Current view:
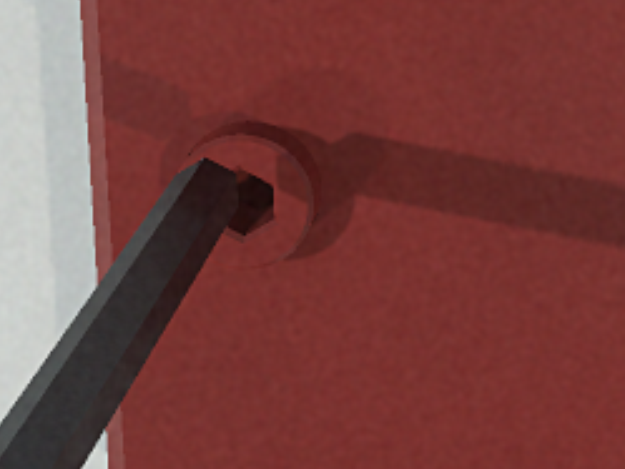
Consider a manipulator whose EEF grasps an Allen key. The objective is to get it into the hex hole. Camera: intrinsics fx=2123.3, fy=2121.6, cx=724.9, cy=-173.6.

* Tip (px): [208, 188]
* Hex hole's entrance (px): [241, 204]
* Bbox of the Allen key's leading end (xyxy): [177, 157, 239, 219]
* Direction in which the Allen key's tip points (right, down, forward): [-0.01, -0.19, 0.98]
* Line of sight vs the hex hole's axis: 23°
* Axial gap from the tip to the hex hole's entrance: 6.9 mm
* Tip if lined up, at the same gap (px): [222, 236]
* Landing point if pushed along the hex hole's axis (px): [228, 158]
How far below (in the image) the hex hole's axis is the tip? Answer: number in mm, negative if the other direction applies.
-3.7
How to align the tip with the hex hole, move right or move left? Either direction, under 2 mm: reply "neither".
neither
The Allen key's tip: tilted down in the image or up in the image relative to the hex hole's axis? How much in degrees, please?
Up, 1°
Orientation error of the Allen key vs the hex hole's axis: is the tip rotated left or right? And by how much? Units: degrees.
Right, 1°
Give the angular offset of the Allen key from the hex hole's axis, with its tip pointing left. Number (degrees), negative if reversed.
-1
